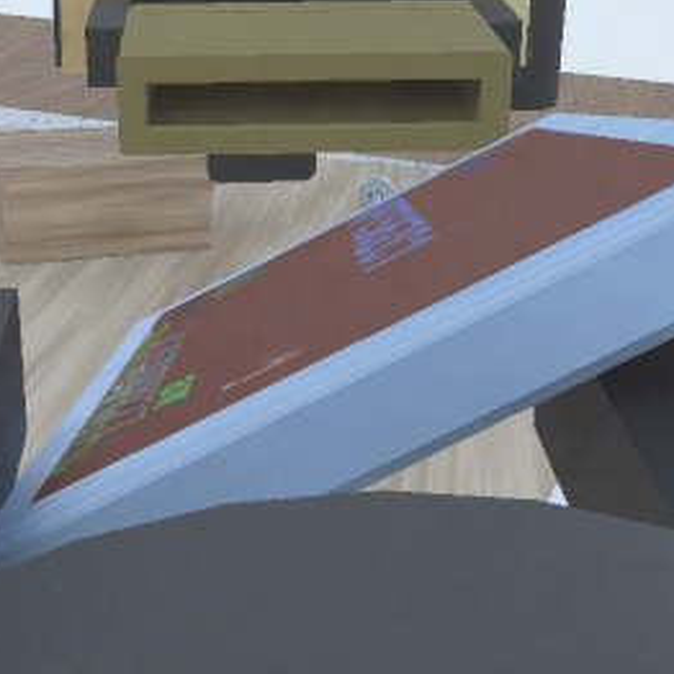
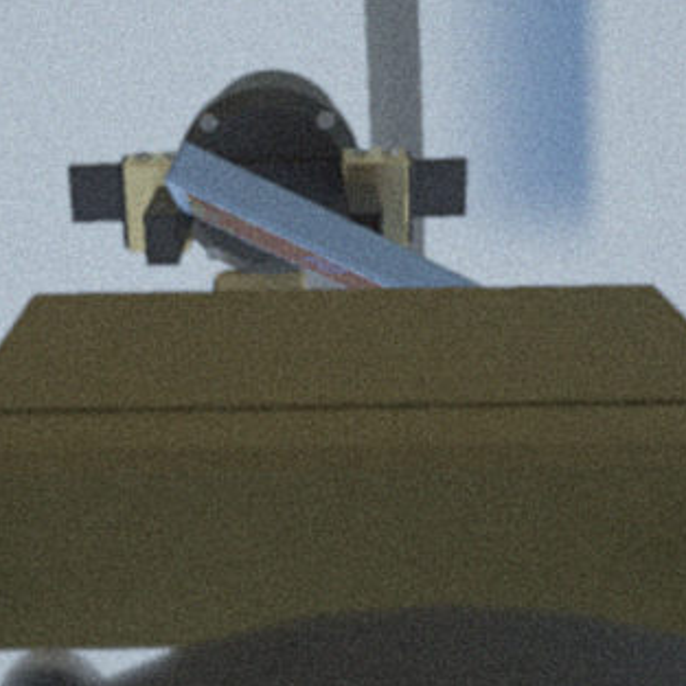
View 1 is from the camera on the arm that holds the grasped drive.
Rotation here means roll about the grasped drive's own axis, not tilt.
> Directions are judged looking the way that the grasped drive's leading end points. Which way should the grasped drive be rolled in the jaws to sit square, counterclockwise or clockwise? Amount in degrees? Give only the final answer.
26° clockwise

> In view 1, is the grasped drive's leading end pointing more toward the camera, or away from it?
Away

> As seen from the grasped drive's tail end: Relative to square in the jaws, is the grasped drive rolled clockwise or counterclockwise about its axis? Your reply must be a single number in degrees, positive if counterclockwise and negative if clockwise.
26

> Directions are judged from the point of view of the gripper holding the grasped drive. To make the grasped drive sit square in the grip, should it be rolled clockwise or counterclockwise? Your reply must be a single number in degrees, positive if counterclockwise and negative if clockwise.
-26

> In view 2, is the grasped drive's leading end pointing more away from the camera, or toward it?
Toward

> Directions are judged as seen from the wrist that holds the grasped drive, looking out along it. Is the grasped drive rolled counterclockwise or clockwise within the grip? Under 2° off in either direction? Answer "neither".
Counterclockwise
